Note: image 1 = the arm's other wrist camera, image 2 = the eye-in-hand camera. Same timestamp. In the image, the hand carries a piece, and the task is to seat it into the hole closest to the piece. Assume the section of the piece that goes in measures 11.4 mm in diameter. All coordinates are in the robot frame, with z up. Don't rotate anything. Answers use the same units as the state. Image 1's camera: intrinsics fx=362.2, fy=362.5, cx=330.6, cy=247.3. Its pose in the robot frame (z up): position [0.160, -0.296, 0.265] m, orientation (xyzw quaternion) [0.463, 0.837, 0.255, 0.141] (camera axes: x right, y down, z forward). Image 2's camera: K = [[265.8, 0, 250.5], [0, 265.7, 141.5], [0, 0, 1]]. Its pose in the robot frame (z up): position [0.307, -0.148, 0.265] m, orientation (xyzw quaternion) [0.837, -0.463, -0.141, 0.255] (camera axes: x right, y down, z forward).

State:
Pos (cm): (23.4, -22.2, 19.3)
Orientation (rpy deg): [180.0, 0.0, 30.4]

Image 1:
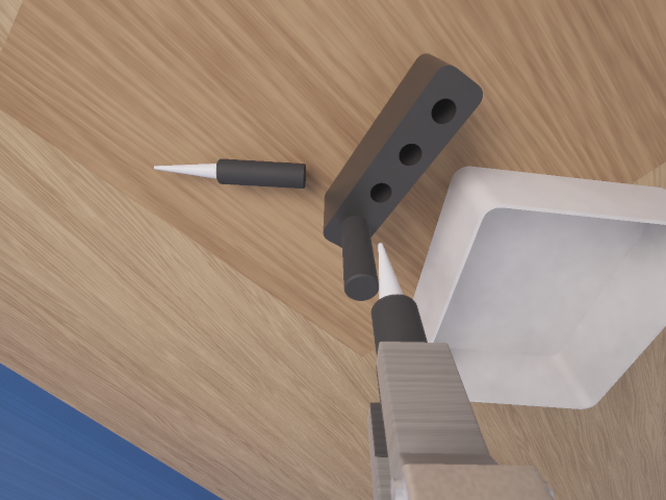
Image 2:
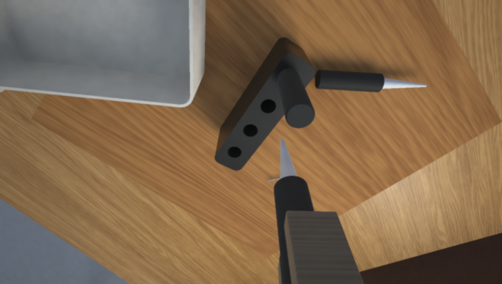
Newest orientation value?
[180.0, 0.0, 30.4]
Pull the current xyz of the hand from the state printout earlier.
(23.4, -22.2, 19.3)
